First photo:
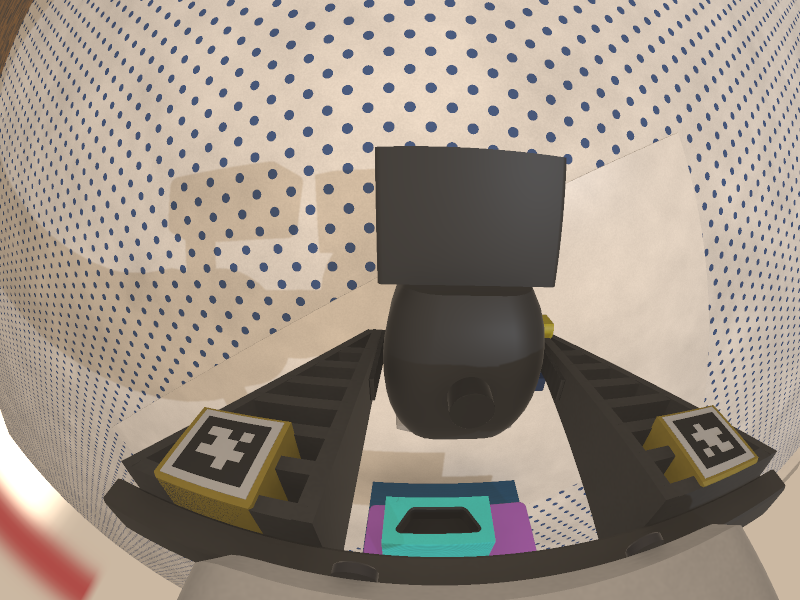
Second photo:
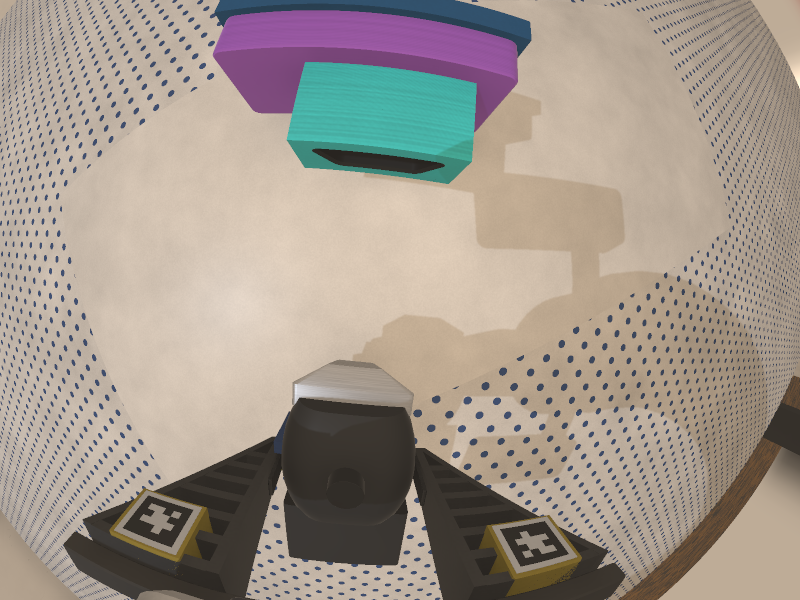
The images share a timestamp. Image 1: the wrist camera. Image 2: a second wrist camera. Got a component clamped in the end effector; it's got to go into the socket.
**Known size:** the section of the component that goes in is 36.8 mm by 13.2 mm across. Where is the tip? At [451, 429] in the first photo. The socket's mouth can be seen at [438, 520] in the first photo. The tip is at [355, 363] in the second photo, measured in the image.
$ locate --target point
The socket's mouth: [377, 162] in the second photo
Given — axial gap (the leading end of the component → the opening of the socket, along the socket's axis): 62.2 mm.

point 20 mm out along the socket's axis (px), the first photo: [442, 497]
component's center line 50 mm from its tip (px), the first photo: [465, 290]
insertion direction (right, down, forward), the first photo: [0.01, 0.93, 0.37]
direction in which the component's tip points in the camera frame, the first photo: [0.01, 0.93, 0.37]
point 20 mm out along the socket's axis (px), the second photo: [369, 225]
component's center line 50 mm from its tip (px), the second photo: [346, 490]
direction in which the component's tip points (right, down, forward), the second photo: [0.11, -0.99, -0.10]
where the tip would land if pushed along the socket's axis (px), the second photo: [377, 162]
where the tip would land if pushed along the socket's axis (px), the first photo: [438, 520]
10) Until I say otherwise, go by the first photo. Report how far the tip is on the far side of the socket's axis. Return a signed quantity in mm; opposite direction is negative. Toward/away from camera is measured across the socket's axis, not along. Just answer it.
-0.1
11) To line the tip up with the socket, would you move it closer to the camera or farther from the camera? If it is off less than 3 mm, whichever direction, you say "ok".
ok
